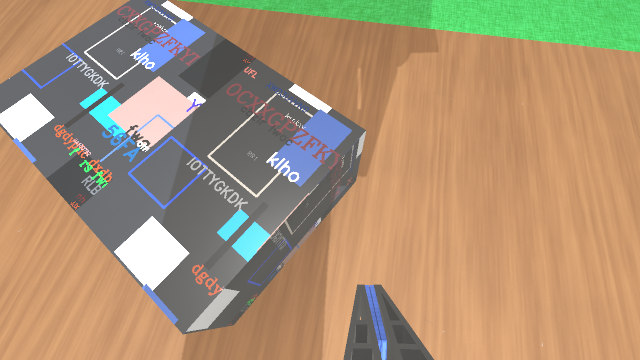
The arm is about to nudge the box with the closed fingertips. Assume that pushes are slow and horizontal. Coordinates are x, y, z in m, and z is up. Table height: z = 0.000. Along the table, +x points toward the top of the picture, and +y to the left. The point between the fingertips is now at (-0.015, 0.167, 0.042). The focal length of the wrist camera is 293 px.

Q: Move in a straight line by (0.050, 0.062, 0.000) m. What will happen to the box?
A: It slides along with almost no turn.
